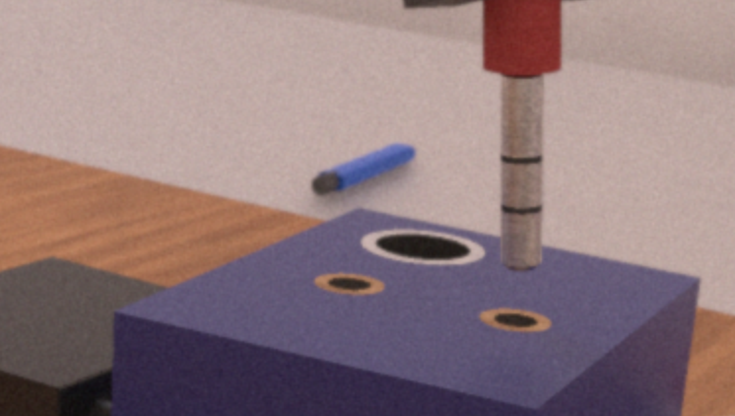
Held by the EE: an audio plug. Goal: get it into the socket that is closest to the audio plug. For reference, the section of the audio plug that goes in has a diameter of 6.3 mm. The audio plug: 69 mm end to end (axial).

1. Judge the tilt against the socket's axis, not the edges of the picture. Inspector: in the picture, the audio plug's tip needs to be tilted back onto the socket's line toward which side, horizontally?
Left

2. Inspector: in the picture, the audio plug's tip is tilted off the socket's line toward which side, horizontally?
Right

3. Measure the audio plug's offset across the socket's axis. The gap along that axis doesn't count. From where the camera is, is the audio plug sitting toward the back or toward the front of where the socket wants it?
front

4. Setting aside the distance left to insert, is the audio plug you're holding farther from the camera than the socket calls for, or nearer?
Nearer
